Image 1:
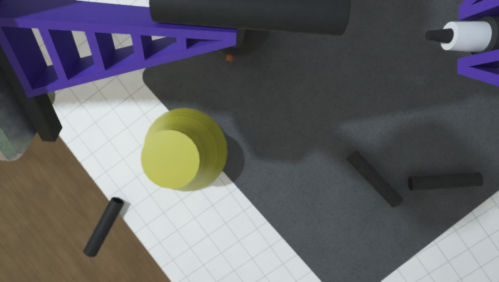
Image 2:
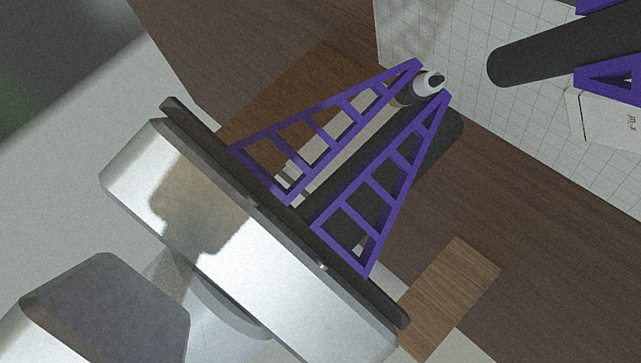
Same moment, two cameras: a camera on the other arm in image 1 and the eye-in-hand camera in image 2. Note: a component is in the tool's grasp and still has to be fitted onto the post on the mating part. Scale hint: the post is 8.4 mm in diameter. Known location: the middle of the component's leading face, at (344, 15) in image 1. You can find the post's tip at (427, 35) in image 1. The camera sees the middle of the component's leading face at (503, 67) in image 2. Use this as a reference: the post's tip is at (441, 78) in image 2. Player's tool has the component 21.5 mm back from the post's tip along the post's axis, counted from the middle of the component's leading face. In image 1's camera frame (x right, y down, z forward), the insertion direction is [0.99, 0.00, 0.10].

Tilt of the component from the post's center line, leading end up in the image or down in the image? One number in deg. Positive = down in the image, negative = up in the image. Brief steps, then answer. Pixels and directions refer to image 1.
Leading end at (344, 15)
50 mm back along its center line: (171, 1)
If it were straight, that would be at (169, 8)
The difference has a component of 7.5 px up in the image
At about 3.79 px/mm, that's 7.5 / 3.79 = 2.0 mm
Its back end leans asin(2.0 / 50) = 2° that way, so its leading end points down in the image
Answer: 2

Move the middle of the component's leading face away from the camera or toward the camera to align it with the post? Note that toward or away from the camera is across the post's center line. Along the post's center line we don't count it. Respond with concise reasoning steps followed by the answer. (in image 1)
Image 1: leading end at (344, 15), post at (427, 35)
Image 2: leading end at (503, 67), post at (441, 78)
Let g be the gap along the axis, d the offset away from image 1's camera, and s the offset downward in image 1
s ≈ -4.6 mm
In image 1 it looks 22.9 mm out along the axis: 0.86 g + 0.52 d + 0.01 s = 22.9
In image 2 it looks 17.7 mm out along the axis: 0.42 g + 0.89 d - 0.16 s = 17.7
Solving: g = 21.2 mm, d = 9.1 mm
Answer: toward

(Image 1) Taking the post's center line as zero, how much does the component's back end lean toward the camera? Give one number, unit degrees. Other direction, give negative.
-5
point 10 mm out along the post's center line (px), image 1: (393, 34)
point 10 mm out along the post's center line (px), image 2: (454, 74)
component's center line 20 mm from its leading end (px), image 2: (553, 53)
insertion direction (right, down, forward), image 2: [-0.16, -0.07, 0.98]
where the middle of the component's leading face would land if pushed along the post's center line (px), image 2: (468, 78)
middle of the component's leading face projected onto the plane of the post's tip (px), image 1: (414, 17)
